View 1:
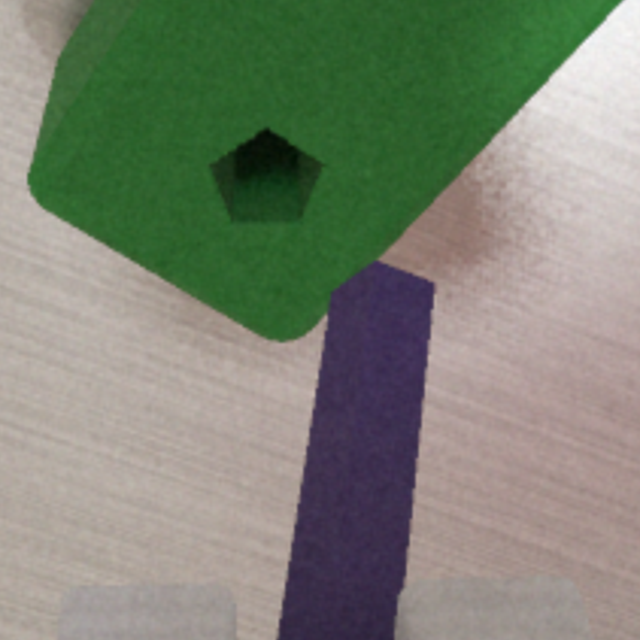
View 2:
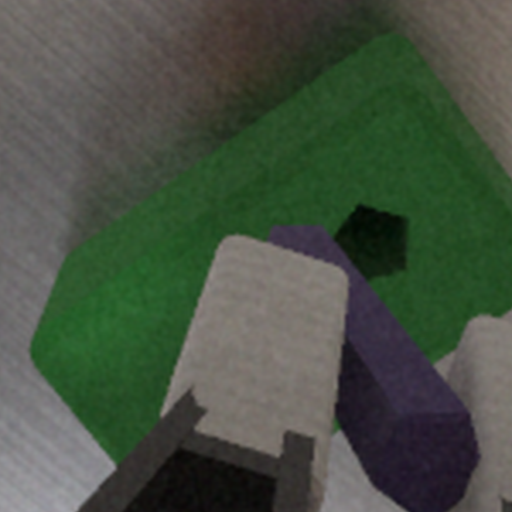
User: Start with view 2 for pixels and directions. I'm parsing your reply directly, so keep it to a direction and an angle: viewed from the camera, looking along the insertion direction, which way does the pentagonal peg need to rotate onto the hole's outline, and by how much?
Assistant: clockwise 14°
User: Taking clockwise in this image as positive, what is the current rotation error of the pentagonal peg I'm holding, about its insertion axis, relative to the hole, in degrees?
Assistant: -14°
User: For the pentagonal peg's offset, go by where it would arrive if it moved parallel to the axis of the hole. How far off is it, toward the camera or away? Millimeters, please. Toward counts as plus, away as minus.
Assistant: +4.6 mm
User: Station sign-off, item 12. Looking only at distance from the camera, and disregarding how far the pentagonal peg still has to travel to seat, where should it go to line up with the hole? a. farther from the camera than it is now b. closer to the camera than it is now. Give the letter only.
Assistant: a
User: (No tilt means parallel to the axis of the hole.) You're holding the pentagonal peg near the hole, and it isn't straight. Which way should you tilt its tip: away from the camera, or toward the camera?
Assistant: toward
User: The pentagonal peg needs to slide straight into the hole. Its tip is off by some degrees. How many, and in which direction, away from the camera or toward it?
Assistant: 8 degrees, away from the camera.
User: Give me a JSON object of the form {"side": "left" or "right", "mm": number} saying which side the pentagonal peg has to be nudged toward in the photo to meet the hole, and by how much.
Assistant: {"side": "right", "mm": 7.7}
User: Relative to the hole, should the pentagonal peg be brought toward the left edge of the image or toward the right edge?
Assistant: It should be brought toward the right edge.
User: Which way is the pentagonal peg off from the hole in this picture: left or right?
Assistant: left
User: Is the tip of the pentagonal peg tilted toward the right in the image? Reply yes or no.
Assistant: no
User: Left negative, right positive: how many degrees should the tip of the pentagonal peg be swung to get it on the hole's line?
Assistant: 11°
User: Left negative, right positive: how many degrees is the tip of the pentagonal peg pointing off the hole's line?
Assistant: -11°
